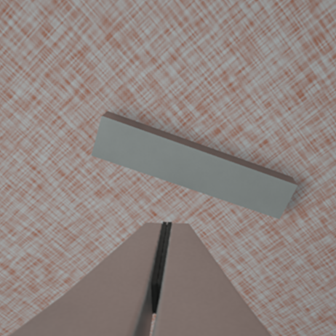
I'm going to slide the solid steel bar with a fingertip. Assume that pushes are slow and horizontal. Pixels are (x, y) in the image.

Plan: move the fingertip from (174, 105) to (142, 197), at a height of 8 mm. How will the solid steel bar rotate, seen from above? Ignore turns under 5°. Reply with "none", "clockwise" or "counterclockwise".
counterclockwise

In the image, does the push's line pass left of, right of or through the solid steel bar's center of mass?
Left of it
